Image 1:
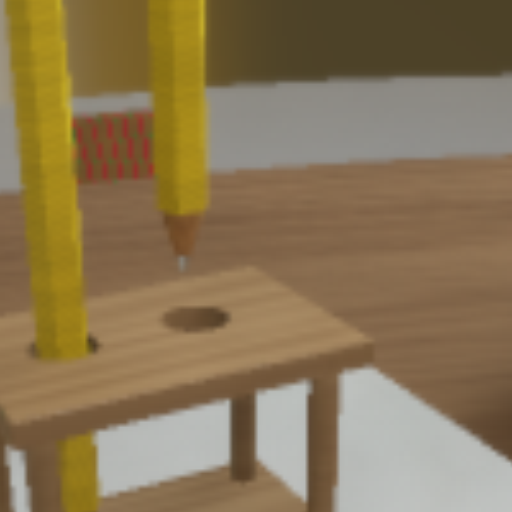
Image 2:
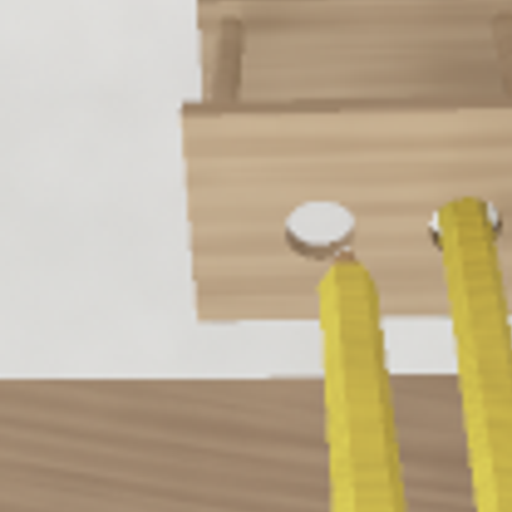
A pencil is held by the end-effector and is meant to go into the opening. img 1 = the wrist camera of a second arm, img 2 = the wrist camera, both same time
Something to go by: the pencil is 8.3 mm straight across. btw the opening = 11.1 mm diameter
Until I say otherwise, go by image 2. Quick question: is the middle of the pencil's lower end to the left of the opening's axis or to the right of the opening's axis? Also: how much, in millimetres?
right, 3.5 mm
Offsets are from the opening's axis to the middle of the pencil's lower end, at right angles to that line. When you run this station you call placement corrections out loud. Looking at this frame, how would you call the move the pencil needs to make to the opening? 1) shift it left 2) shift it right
1
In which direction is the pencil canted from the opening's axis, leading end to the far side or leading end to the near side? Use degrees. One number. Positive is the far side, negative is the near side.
5
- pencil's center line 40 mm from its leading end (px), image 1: x=176, y=14
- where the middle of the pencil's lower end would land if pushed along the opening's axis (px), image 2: x=342, y=209
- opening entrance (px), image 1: x=195, y=318
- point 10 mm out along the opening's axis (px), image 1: x=192, y=260
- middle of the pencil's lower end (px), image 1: x=183, y=269
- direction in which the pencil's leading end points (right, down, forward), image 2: [-0.04, -0.42, 0.91]
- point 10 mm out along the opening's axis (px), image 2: x=321, y=268
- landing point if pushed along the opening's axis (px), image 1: x=186, y=330
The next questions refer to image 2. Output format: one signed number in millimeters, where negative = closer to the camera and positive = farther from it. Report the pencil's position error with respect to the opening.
-3.8
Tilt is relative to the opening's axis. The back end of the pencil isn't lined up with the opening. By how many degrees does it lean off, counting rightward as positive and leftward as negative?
+2°
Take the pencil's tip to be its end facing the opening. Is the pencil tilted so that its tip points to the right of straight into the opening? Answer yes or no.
no
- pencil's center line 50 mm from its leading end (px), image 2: x=364, y=456
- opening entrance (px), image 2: x=320, y=230
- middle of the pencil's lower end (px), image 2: x=343, y=248
